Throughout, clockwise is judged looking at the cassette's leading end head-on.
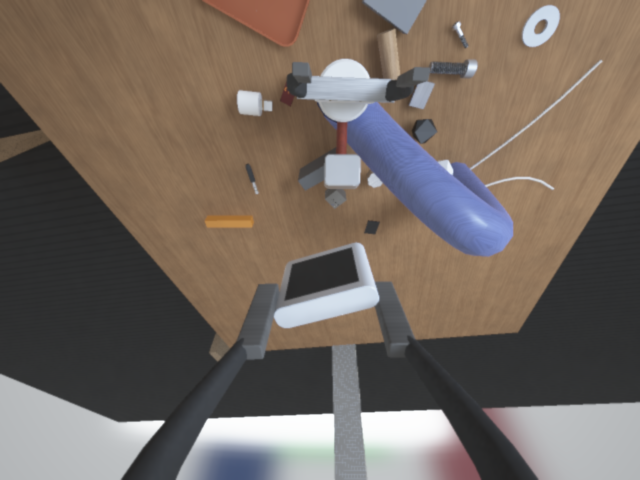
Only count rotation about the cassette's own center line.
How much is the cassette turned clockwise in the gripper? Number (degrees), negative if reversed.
17
